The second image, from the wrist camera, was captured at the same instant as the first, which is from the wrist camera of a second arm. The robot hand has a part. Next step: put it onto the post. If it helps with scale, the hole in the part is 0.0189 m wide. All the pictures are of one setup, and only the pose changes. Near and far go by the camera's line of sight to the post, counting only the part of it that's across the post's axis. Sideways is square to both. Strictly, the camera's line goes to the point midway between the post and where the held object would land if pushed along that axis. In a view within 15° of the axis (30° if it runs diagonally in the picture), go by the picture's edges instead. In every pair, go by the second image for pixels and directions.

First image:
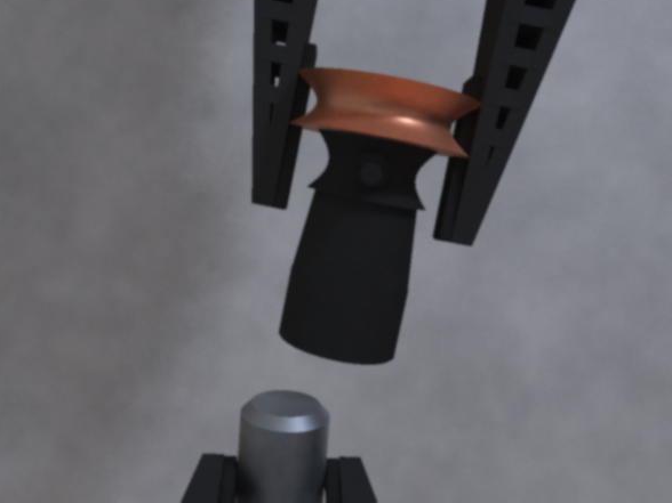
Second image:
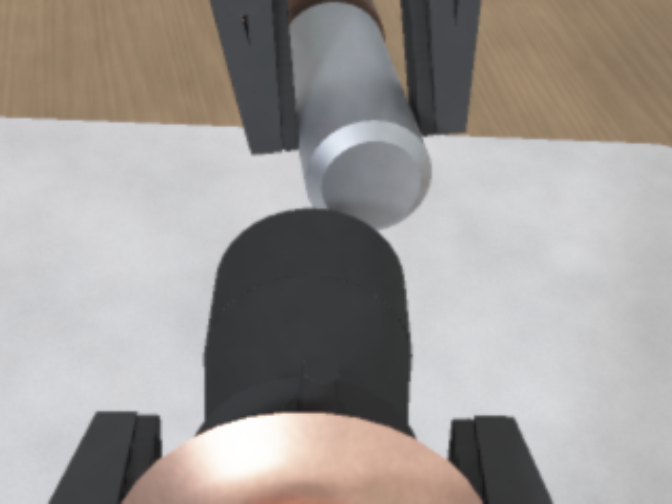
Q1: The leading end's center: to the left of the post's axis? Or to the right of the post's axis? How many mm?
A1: 10.8 mm left
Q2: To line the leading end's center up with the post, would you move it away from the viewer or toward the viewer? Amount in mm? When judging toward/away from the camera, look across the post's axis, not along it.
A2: 6.4 mm toward

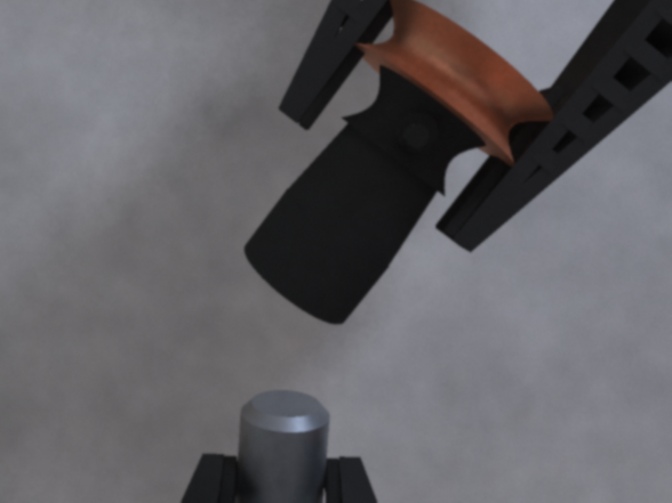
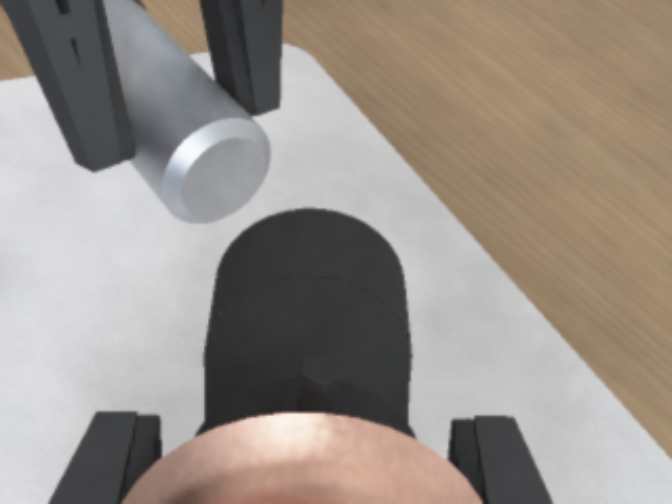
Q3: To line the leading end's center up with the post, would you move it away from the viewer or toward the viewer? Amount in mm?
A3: 1.8 mm toward
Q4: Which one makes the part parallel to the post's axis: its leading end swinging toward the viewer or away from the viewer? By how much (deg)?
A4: 23 deg toward

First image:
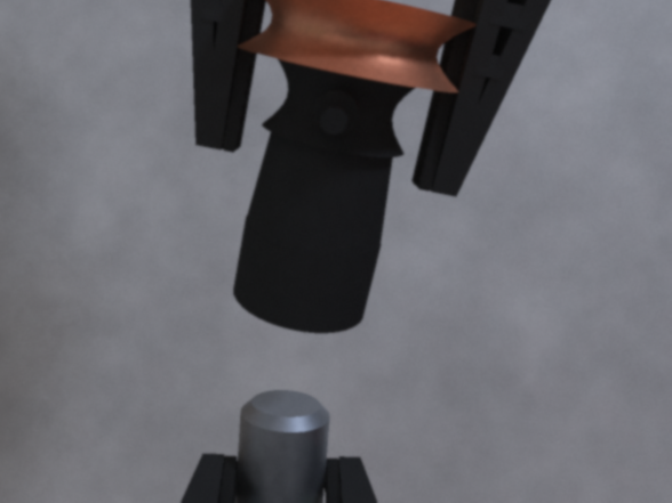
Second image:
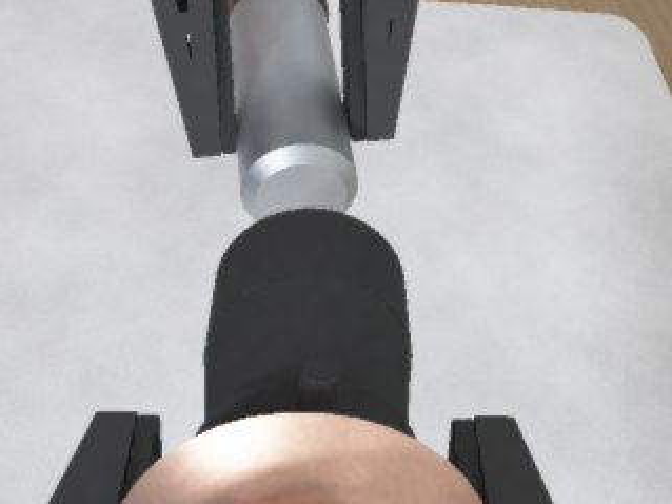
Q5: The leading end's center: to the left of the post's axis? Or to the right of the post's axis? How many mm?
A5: 0.4 mm left
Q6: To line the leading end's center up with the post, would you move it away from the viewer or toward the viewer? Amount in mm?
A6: 5.1 mm away
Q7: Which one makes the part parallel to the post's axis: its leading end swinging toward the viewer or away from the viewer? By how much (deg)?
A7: 12 deg toward
